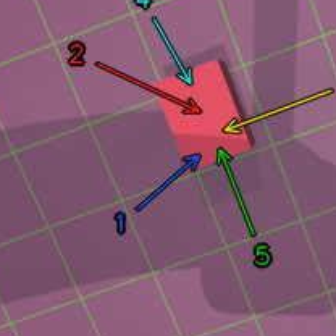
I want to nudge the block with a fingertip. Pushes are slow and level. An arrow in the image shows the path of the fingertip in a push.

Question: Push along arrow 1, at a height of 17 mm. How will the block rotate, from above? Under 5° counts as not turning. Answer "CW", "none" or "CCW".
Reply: CCW
